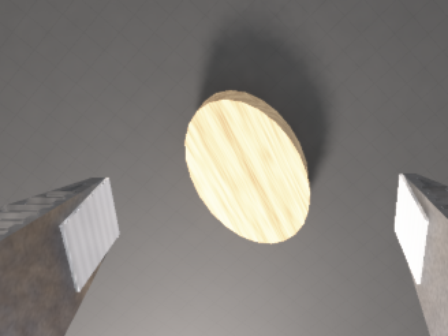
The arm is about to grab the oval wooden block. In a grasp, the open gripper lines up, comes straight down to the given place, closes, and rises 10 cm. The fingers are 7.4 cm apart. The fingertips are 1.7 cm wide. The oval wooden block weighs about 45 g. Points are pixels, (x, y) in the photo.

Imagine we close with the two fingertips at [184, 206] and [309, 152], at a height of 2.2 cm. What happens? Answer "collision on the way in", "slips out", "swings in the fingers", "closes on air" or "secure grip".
closes on air
